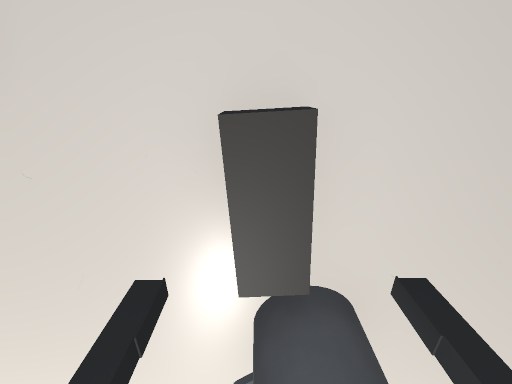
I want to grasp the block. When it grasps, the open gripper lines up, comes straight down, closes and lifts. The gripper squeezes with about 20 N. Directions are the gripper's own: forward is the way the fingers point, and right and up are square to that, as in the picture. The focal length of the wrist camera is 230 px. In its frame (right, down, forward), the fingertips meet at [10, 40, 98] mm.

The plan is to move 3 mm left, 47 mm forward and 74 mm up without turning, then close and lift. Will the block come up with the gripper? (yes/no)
no
